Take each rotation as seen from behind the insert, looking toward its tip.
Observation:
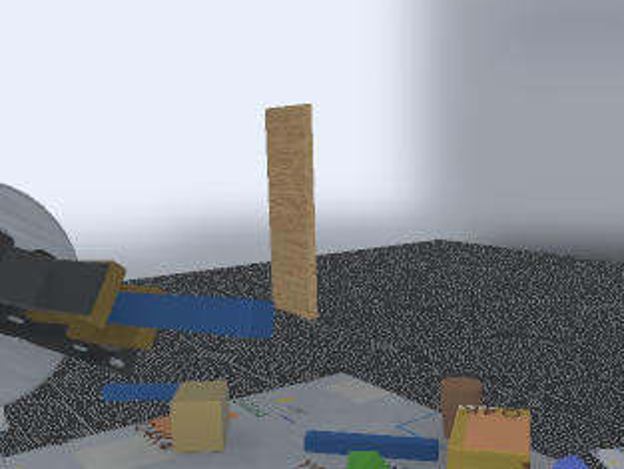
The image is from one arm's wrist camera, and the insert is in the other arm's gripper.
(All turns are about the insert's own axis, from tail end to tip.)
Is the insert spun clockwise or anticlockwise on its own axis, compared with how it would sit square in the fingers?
clockwise

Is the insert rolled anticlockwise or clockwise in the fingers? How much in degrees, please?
19.1° clockwise
